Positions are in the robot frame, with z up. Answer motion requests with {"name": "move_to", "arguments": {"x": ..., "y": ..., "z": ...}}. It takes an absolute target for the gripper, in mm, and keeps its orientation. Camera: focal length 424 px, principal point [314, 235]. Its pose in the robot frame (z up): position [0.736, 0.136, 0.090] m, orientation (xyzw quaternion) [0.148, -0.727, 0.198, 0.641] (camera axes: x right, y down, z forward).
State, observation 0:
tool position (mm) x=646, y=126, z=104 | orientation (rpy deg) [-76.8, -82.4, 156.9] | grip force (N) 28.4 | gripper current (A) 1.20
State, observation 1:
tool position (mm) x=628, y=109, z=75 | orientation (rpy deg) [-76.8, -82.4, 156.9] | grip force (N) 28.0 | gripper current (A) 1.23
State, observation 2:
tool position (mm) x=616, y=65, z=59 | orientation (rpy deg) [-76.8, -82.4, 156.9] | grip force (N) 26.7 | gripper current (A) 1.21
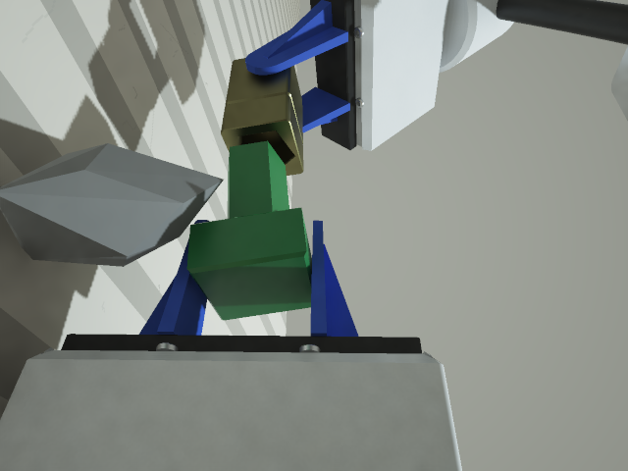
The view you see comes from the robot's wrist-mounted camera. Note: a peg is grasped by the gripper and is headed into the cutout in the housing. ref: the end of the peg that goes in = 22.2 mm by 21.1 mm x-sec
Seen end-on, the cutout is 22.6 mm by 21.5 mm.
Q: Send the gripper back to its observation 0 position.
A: {"name": "move_to", "arguments": {"x": 646, "y": 126, "z": 104}}
